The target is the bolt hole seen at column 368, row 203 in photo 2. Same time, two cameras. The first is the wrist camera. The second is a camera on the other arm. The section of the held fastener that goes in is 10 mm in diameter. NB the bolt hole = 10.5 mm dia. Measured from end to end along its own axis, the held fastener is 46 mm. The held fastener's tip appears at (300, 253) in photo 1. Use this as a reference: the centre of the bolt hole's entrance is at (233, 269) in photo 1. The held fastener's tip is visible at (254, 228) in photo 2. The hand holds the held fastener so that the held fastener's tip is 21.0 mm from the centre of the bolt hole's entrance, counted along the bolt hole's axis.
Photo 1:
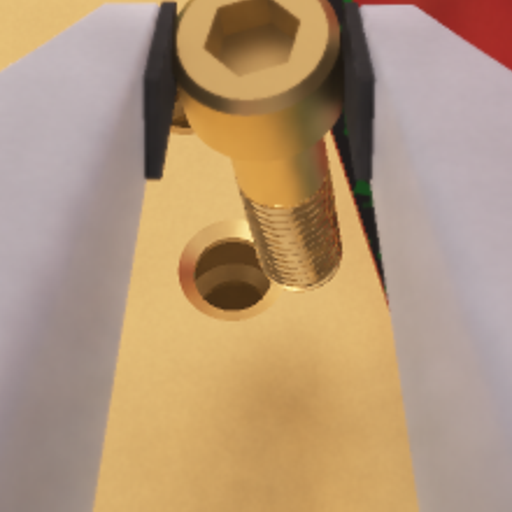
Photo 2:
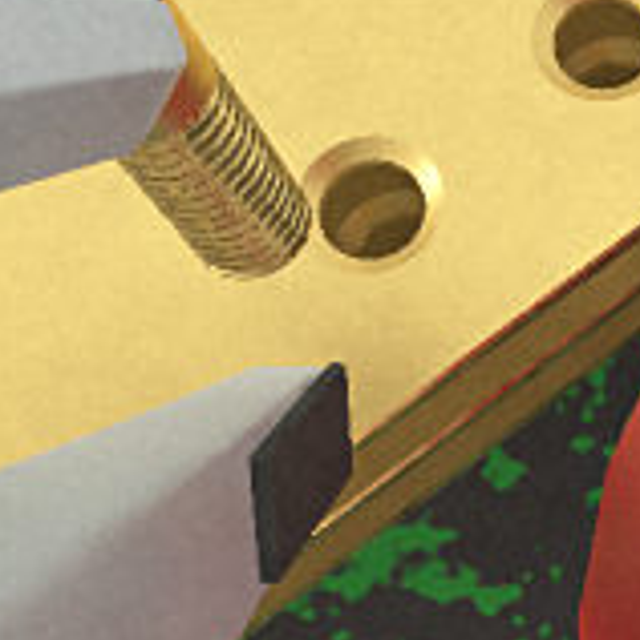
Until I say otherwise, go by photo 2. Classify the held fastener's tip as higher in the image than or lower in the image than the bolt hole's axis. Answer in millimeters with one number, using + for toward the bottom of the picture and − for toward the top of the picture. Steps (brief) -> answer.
Tip at (254, 228), bolt hole at (368, 203)
Gap along the axis ≈ 21.0 mm
Pushed straight in, it lands at (323, 309)
Its miss has a component of 105.6 px toward the bottom of the picture
Scale that way ≈ 9.89 px/mm
Offset = 105.6 / 9.89 = 10.7 mm
Answer: +10.7
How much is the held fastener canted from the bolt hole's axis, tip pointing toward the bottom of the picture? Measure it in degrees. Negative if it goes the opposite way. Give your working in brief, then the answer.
Tip at (254, 228)
10 mm back along its center line: (208, 167)
If it were straight, that would be at (214, 180)
The difference has a component of 13.4 px toward the top of the picture
At about 12.17 px/mm, that's 13.4 / 12.17 = 1.1 mm
Its back end leans asin(1.1 / 10) = 6° that way, so its tip points toward the bottom of the picture
Answer: +6
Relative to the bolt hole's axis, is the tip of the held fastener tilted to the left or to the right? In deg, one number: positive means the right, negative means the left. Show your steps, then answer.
Tip at (254, 228)
10 mm back along its center line: (208, 167)
If it were straight, that would be at (214, 180)
The difference has a component of 7.3 px to the left
At about 13.18 px/mm, that's 7.3 / 13.18 = 0.6 mm
Its back end leans asin(0.6 / 10) = 3° that way, so its tip points to the right
Answer: +3
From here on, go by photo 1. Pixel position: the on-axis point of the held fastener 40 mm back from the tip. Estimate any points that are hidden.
(259, 68)
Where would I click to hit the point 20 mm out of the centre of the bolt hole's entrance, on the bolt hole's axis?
(231, 198)
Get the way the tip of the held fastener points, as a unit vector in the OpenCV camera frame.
[0.10, 0.59, 0.80]
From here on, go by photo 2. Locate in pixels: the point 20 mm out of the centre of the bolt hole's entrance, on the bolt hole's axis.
(311, 114)
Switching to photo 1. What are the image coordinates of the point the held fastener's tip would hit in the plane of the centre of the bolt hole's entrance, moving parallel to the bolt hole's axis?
(296, 324)
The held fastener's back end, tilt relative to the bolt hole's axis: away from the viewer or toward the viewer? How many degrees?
0 degrees
